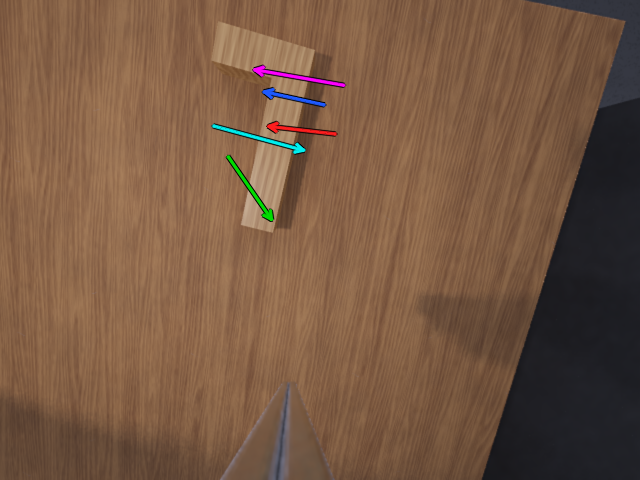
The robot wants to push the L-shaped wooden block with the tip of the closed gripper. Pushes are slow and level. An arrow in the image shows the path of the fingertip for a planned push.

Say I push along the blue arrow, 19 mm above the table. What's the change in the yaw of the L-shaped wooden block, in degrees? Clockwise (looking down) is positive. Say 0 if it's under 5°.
-23
